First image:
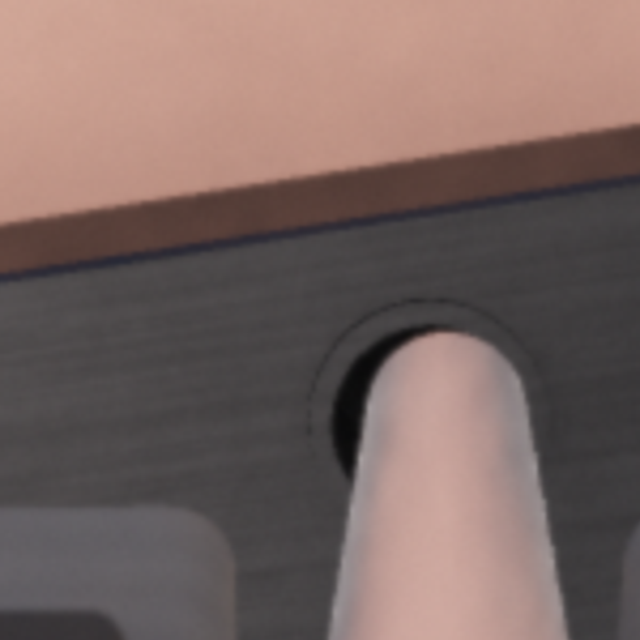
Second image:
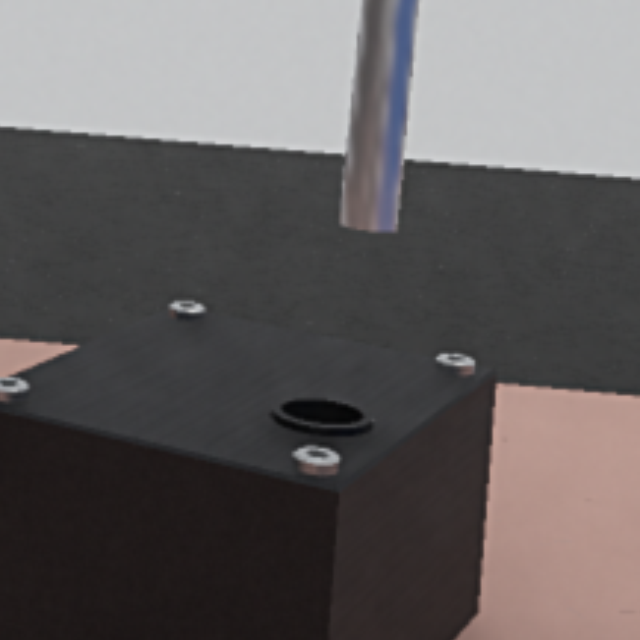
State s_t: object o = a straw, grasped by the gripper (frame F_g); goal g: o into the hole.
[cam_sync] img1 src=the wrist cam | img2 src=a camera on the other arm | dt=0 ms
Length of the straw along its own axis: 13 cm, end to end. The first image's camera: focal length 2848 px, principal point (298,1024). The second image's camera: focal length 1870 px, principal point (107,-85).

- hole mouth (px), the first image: (428,424)
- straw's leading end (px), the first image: (446,413)
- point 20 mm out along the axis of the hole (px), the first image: (444,480)
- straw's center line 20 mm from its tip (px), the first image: (447,480)
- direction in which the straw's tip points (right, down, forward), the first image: [0.05, -0.35, 0.93]
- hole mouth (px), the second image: (322,411)
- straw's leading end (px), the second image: (367,226)
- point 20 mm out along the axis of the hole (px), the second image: (332,275)
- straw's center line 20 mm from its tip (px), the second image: (381,87)
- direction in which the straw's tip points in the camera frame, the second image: [-0.10, 1.00, 0.00]
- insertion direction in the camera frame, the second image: [-0.07, 1.00, 0.04]
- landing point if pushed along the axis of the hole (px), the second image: (353,419)
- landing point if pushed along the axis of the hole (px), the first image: (423,343)
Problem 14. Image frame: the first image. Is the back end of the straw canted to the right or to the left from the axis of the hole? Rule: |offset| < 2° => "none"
left
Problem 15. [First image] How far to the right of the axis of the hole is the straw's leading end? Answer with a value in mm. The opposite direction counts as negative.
0
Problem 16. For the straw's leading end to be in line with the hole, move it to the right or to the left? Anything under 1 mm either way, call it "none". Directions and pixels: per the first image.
none
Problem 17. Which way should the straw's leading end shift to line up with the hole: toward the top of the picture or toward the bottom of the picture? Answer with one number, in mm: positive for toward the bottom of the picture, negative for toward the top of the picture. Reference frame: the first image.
5
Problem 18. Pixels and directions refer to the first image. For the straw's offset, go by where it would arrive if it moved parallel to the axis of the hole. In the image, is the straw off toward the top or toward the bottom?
Top
